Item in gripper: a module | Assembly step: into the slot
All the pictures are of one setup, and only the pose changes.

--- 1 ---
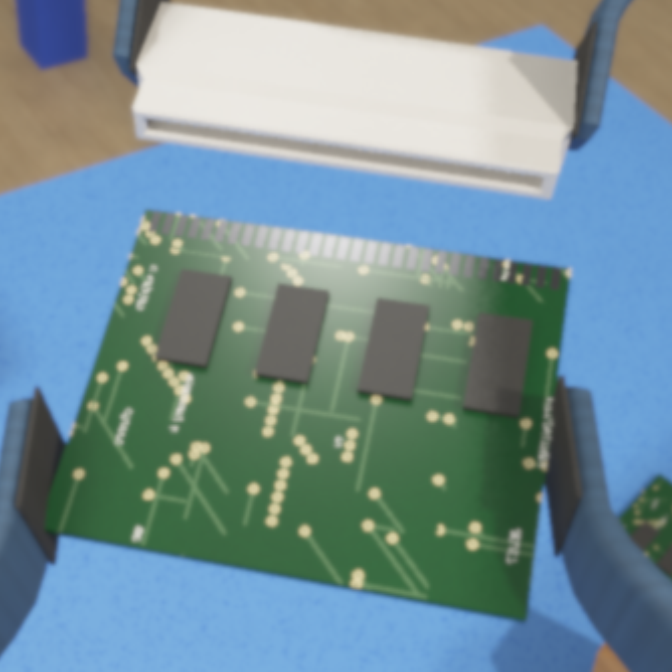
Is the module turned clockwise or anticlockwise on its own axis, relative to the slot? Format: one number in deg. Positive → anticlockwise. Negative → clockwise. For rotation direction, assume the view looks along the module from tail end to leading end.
4
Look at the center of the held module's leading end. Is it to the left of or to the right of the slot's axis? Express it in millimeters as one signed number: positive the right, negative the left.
4.2
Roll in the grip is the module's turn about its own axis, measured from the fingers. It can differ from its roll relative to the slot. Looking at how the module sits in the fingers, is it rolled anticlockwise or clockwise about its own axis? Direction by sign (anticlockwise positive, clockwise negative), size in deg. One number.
1
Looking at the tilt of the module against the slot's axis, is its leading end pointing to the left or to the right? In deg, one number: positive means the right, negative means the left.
1
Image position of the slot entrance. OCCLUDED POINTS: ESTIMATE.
[342, 155]

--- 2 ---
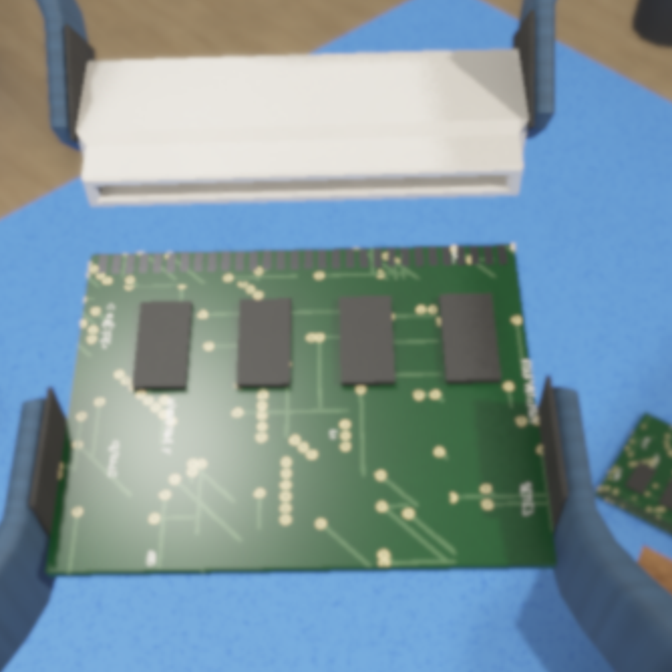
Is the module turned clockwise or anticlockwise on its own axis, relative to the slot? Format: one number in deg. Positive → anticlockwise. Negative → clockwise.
0
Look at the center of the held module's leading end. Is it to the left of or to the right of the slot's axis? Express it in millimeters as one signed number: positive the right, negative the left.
0.0
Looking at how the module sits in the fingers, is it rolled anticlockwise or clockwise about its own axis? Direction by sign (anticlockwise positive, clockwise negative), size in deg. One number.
0
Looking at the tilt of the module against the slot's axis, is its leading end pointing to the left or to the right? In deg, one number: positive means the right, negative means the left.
0
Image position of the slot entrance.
[302, 188]

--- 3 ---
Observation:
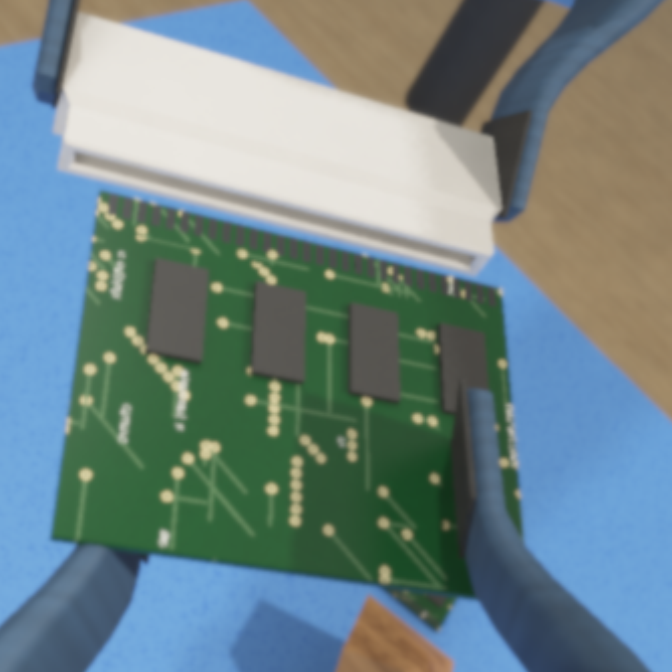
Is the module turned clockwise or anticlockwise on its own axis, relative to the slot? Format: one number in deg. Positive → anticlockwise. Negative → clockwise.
0
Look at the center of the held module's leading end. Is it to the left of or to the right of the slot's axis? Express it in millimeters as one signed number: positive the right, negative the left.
3.8
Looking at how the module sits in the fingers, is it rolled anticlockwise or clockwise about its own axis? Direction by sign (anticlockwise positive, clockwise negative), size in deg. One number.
-23
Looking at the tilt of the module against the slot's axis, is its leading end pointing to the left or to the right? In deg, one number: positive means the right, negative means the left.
1
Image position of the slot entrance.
[286, 215]

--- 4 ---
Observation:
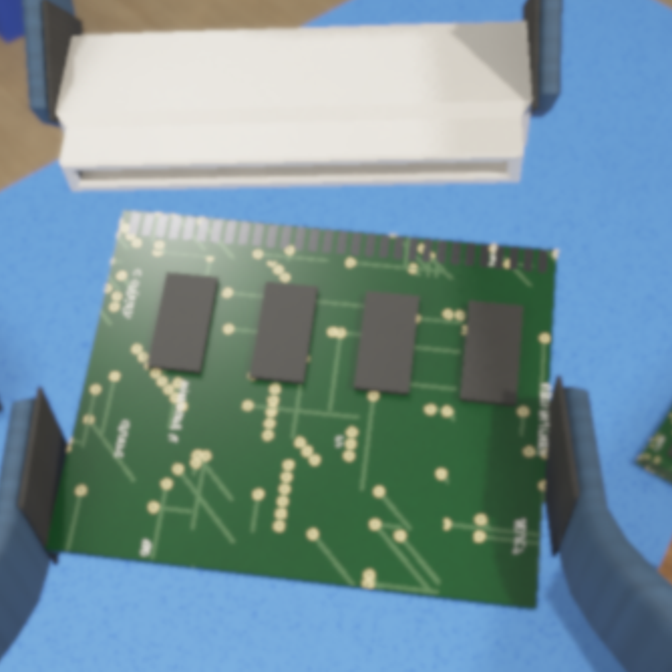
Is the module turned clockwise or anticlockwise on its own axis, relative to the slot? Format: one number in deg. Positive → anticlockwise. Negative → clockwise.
-2
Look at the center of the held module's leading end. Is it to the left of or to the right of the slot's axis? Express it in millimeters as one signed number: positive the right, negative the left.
7.3
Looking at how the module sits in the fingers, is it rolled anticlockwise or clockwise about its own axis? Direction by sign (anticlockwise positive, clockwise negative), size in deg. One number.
1
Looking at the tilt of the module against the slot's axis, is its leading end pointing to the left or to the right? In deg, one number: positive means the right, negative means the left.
5
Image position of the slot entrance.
[289, 174]

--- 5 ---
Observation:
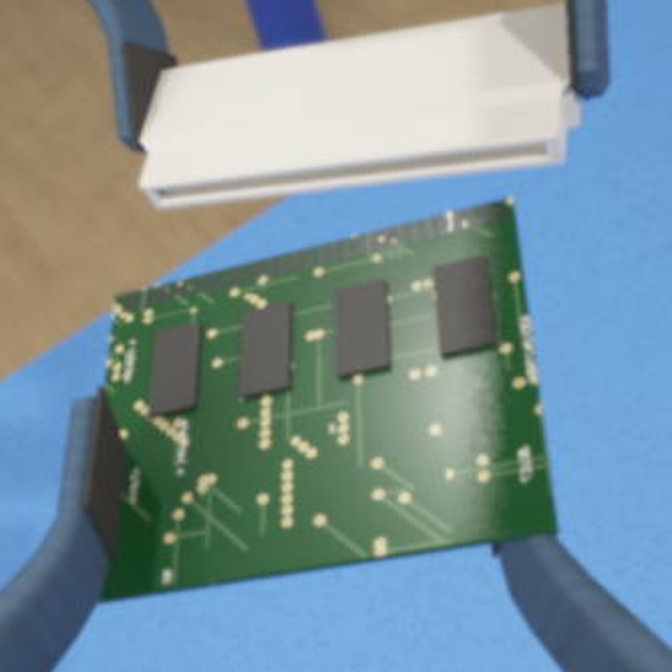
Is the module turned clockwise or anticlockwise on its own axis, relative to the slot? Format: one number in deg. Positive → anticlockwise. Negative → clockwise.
1
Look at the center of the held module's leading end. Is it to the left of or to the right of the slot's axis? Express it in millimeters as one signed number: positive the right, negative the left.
-2.8
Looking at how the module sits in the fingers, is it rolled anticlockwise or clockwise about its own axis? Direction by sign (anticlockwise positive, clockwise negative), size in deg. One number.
18
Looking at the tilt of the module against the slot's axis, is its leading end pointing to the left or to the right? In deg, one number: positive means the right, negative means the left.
-9
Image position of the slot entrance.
[338, 176]

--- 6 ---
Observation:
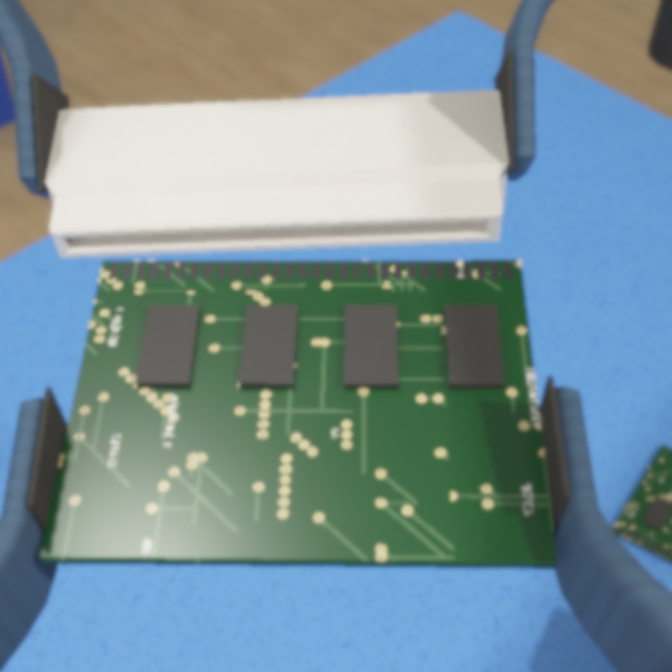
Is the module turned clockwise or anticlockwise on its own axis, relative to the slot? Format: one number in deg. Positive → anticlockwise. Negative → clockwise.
-2
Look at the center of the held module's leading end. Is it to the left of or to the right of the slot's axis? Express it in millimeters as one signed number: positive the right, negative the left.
5.3
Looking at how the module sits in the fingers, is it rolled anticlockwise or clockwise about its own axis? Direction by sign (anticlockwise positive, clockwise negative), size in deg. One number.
0
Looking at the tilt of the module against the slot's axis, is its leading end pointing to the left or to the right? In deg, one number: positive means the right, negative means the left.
2
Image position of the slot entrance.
[275, 237]

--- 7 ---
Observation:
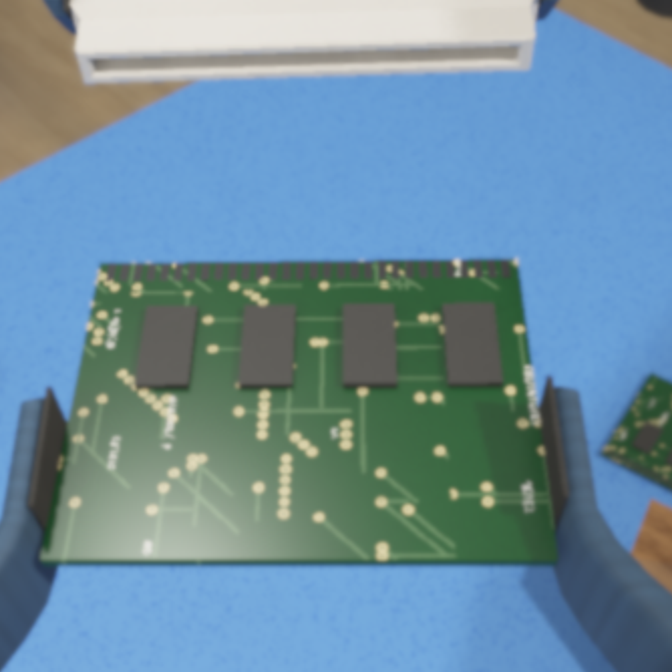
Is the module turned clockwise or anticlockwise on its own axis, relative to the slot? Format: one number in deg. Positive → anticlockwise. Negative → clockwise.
0
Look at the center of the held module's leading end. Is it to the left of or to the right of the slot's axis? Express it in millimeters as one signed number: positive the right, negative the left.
0.5
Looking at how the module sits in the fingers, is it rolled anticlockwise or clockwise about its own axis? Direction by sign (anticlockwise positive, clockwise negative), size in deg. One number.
0
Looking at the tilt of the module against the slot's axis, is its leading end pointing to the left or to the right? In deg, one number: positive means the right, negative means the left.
1
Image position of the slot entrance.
[304, 61]

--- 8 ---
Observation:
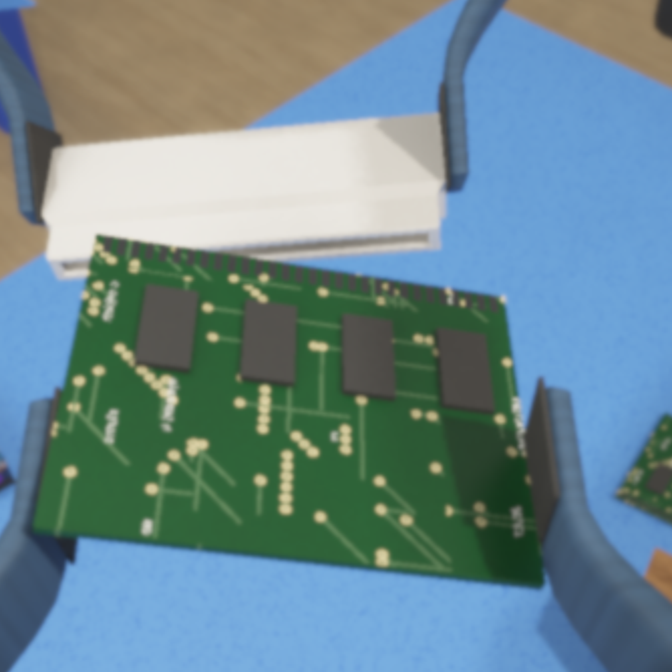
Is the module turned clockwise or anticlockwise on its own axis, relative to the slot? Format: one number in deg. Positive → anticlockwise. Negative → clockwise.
-18
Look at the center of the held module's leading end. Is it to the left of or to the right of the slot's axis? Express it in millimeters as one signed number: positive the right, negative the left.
9.9
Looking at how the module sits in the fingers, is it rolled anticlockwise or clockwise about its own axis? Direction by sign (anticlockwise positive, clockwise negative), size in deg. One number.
-13
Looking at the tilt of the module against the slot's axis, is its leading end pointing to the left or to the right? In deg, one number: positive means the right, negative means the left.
1
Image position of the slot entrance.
[242, 254]
